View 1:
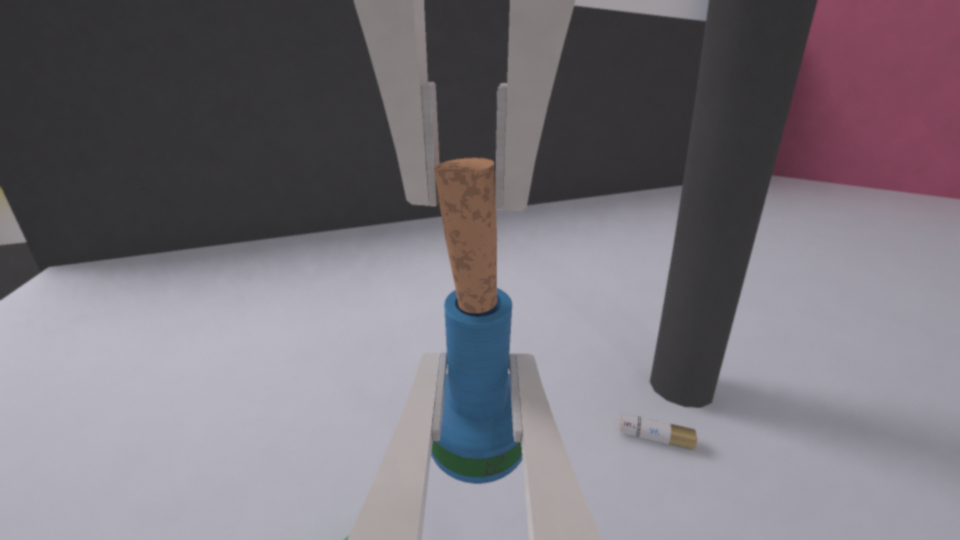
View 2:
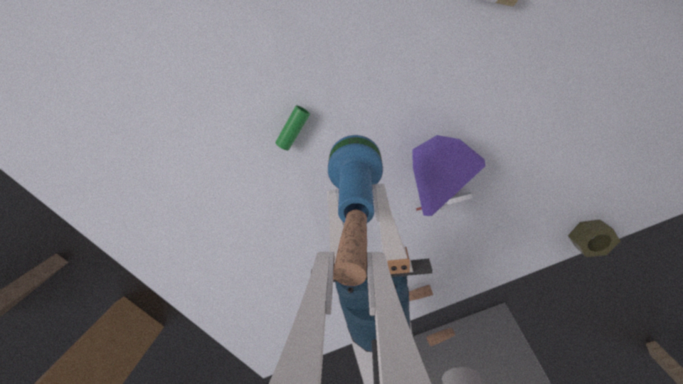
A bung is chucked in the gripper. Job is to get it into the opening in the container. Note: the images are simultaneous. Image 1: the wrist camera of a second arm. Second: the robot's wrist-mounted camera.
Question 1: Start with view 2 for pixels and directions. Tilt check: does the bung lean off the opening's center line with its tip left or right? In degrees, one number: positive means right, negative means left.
5.3
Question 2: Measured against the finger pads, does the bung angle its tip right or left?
right
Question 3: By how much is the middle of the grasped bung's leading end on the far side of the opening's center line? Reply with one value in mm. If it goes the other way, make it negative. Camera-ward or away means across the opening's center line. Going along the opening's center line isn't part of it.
3
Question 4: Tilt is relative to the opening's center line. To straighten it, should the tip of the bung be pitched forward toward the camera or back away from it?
The tip should be pitched forward toward the camera.
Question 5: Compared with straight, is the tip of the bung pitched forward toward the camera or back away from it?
The tip is pitched back away from the camera.
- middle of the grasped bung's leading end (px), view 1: (477, 302)
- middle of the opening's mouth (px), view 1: (478, 302)
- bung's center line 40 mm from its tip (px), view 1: (464, 171)
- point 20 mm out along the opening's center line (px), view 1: (478, 245)
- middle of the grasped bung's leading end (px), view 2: (356, 218)
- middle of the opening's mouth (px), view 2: (356, 212)
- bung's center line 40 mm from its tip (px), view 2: (349, 272)
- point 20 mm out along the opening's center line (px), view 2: (356, 237)
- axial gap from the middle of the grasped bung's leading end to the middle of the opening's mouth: 2 mm
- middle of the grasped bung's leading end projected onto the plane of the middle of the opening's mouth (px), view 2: (356, 216)
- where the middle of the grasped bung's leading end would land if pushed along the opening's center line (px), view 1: (477, 306)
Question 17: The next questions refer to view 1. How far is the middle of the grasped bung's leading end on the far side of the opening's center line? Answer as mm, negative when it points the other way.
-3
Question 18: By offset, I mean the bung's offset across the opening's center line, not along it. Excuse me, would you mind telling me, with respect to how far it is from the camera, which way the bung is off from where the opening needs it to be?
Too near the camera
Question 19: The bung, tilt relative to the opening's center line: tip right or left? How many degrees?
right, 5.0°
